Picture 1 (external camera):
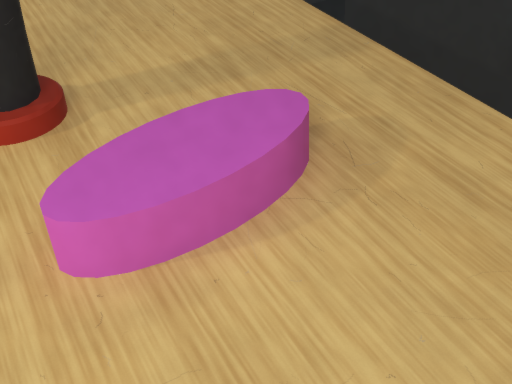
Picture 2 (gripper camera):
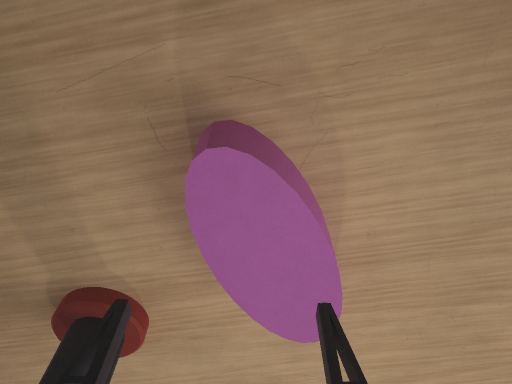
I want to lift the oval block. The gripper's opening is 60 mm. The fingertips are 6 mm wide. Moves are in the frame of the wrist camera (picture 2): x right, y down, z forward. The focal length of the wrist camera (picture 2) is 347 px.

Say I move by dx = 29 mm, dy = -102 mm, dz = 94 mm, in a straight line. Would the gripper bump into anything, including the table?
No.

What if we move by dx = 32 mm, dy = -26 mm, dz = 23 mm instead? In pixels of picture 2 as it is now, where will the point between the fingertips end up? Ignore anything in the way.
(311, 220)

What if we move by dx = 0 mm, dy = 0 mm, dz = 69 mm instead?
(236, 263)
